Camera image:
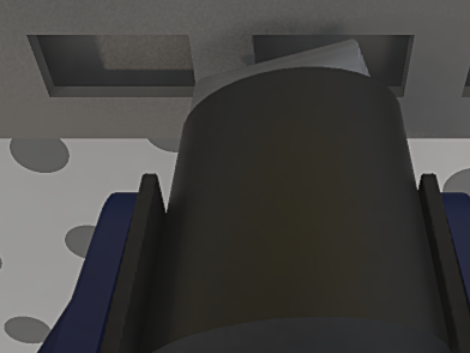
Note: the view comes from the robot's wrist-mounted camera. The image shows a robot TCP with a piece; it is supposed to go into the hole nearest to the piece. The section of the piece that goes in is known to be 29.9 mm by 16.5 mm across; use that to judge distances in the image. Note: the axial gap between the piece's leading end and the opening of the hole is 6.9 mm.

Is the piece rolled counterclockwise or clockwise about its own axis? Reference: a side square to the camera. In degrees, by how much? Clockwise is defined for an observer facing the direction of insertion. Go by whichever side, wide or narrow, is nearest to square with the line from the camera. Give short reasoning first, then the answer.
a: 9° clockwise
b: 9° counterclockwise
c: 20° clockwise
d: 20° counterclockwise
Across its leading end, its midline runs from (218, 106) to (364, 69)
Square to the camera, that would run from (212, 88) to (366, 88)
So it's rolled about 20° counterclockwise
=> d
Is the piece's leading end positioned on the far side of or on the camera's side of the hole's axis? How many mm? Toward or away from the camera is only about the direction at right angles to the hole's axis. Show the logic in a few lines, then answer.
Leading end at (289, 88), hole at (331, 67)
Gap along the axis ≈ 6.9 mm
Pushed straight in, it lands at (289, 62)
Its miss has a component of 6.9 px towards the camera
Scale that way ≈ 3.72 px/mm
Offset = 6.9 / 3.72 = 1.9 mm
=> Camera's side, 1.9 mm
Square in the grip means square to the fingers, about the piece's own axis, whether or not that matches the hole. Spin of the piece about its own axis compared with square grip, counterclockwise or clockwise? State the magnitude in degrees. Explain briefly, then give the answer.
Across its leading end, its midline runs from (218, 106) to (364, 69)
Square in the fingers, that would run from (212, 88) to (366, 88)
So it's rolled about 20° counterclockwise
=> Counterclockwise, 20°
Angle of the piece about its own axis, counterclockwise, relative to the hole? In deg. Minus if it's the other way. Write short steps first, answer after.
Across its leading end, its midline runs from (218, 106) to (364, 69)
Matched to the hole, that would run from (212, 88) to (366, 88)
So it's rolled about 20° counterclockwise
=> 20
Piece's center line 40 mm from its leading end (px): (289, 320)
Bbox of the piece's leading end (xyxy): [200, 38, 375, 131]
